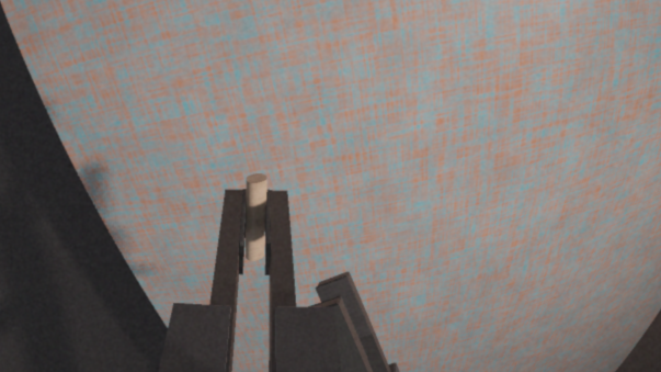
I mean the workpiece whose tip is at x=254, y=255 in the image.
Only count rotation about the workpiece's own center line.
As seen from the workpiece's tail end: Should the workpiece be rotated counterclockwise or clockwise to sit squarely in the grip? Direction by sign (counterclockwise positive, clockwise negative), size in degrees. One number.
-28
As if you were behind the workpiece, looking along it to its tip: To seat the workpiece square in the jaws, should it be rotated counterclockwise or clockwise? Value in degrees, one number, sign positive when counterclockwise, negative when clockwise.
-28
